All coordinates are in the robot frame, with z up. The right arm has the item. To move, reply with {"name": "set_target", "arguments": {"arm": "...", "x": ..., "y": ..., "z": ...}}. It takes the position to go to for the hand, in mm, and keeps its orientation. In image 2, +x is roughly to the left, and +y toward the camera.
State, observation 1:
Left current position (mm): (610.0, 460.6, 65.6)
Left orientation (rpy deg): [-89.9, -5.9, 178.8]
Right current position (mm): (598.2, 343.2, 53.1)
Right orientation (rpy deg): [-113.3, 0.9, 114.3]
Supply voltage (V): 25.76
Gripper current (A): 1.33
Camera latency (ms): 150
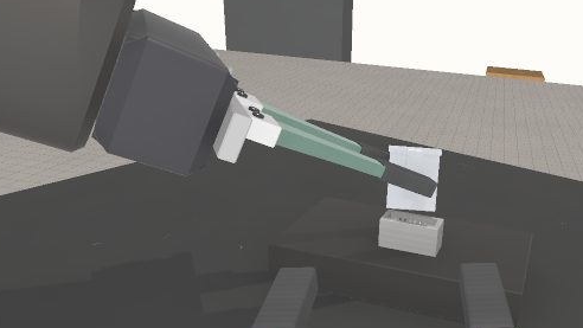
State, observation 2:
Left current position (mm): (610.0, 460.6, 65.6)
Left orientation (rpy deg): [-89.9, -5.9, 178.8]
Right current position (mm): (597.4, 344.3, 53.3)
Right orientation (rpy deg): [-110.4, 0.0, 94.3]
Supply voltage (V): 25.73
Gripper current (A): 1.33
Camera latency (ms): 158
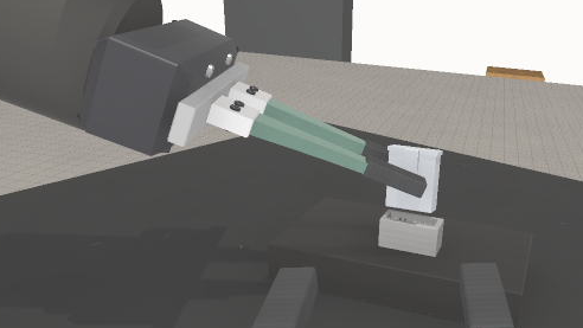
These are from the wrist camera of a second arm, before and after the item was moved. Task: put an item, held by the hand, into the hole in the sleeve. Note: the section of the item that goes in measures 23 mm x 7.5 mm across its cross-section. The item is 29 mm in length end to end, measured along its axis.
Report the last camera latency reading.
158 ms

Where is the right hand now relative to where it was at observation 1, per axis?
(-0.8, 1.1, 0.2)

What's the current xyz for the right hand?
(597.4, 344.3, 53.3)
